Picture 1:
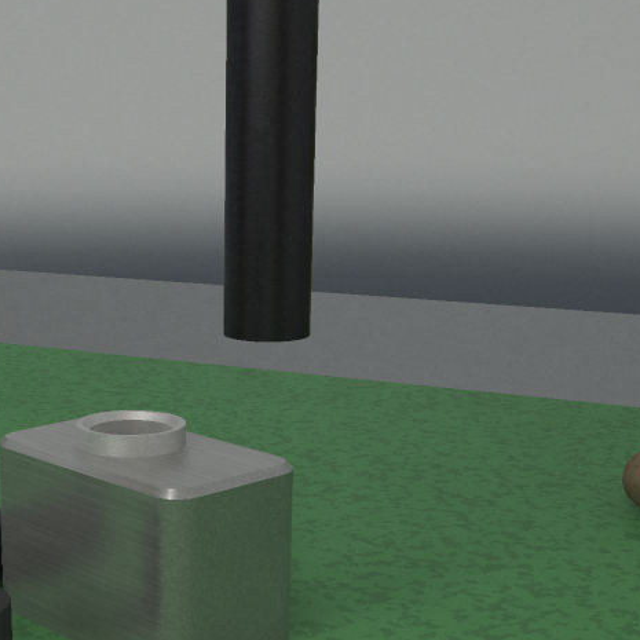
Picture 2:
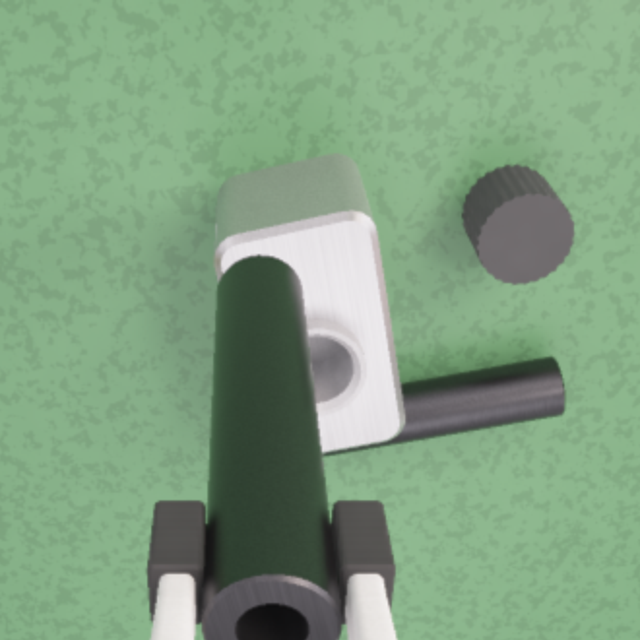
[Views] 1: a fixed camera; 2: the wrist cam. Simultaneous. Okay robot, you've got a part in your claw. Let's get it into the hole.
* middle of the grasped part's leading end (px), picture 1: (266, 334)
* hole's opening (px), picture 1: (130, 422)
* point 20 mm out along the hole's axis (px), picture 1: (130, 344)
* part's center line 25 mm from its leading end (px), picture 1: (268, 224)
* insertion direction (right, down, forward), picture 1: [0.01, 0.97, 0.26]
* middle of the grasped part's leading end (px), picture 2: (259, 295)
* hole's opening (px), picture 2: (315, 374)
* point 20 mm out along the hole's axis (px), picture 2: (320, 413)
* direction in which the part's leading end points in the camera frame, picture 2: [0.00, -0.59, 0.81]
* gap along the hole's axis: 27 mm
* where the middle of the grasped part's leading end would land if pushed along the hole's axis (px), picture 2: (258, 247)
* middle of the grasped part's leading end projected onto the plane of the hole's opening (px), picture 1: (264, 447)
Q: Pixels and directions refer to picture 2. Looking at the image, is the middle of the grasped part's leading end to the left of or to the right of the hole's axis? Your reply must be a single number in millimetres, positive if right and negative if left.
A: -12
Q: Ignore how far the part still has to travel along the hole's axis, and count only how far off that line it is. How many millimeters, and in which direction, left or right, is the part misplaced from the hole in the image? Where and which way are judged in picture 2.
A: 12 mm, left
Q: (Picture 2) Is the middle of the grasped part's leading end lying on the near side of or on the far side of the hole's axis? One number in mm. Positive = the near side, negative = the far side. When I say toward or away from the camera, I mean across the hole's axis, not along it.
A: 38
